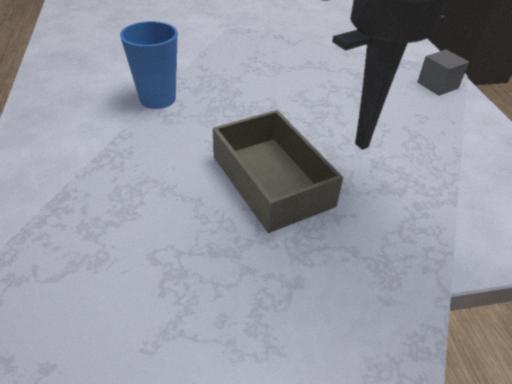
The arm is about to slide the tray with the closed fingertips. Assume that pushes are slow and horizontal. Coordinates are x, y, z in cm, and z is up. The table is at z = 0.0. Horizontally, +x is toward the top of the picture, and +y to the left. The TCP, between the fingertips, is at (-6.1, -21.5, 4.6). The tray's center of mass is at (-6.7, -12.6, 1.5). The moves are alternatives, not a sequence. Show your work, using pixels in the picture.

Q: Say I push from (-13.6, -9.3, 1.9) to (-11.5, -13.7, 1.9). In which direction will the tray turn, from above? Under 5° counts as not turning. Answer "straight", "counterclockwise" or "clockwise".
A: Center of mass: (272, 170)
Path: (240, 215) to (285, 200)
Looking along the push, its line passes 4.8 cm right of the center of mass.
Pushing on the right turns it counterclockwise.
Answer: counterclockwise

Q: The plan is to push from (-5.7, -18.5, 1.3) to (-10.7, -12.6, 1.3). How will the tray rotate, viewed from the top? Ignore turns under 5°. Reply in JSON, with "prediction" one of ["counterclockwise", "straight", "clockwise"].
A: Center of mass: (272, 170)
Path: (327, 167) to (273, 198)
Looking along the push, its line passes 3.1 cm left of the center of mass.
Pushing on the left turns it clockwise.
Answer: {"prediction": "clockwise"}

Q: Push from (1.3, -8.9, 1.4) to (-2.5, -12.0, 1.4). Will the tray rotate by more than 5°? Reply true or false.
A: Center of mass: (272, 170)
Path: (239, 125) to (266, 146)
Looking along the push, its line passes 2.1 cm left of the center of mass.
Pushing on the left turns it clockwise.
Answer: true
